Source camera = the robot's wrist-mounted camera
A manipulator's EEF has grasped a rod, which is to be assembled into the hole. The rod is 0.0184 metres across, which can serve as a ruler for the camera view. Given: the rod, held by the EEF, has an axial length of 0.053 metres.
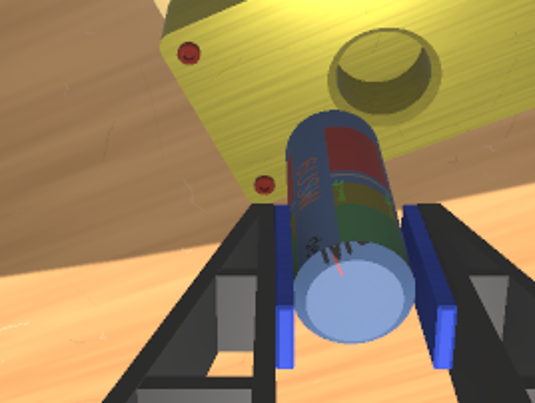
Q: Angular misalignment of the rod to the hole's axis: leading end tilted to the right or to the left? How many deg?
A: 2° left

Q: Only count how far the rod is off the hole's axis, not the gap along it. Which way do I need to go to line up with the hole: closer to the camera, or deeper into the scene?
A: Closer to the camera.

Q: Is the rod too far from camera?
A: Yes

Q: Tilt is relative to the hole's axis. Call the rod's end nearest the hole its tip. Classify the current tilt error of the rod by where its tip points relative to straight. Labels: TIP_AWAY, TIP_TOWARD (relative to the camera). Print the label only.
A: TIP_AWAY

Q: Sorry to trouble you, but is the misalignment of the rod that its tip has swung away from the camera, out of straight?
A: Yes

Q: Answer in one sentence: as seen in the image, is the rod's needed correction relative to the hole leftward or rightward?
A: Its needed correction is rightward.

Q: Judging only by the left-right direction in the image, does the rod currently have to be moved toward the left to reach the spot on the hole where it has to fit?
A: No

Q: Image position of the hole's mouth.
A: (384, 79)

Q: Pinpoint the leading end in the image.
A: (331, 149)

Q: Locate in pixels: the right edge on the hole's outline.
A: (432, 71)

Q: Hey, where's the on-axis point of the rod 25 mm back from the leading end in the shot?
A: (341, 210)

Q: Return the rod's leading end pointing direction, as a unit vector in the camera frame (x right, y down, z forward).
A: [-0.01, -0.47, 0.88]

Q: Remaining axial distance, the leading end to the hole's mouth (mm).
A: 19.0 mm

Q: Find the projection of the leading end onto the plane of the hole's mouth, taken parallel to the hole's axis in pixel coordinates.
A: (327, 99)

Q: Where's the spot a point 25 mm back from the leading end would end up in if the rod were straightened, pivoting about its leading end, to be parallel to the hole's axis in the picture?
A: (339, 229)

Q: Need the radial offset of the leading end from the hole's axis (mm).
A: 12.9
